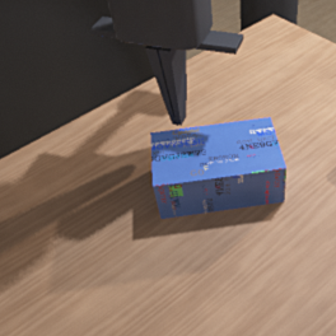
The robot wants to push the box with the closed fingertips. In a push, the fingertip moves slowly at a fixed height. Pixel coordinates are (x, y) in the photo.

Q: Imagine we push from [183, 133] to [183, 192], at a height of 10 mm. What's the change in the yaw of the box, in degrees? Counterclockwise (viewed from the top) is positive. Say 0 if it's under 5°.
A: 44

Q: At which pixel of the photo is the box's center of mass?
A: [217, 166]
